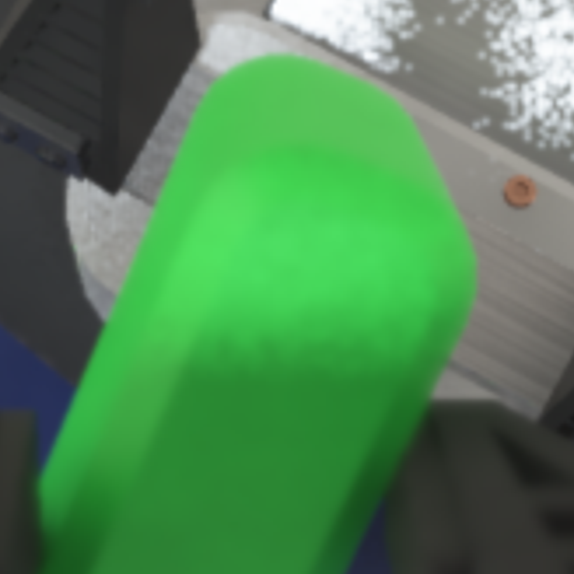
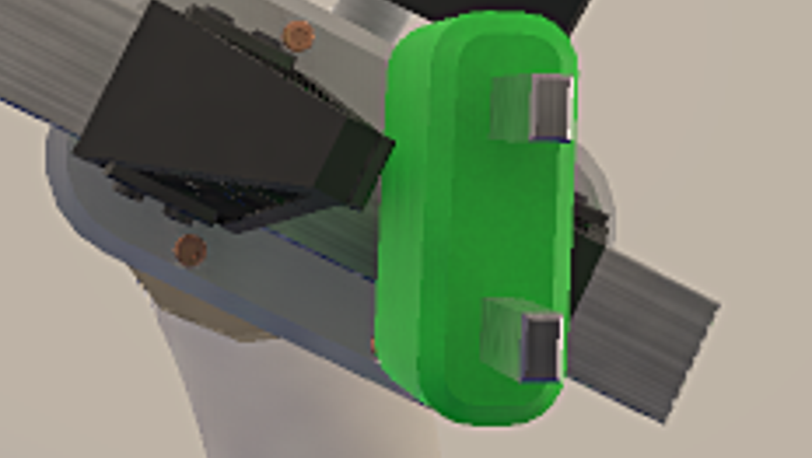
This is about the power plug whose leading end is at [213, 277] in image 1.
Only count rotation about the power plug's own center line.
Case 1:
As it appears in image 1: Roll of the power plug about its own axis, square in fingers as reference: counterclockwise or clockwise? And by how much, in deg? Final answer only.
Clockwise, 23.9°
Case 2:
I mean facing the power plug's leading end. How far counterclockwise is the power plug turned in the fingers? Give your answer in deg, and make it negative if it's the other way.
+23.9
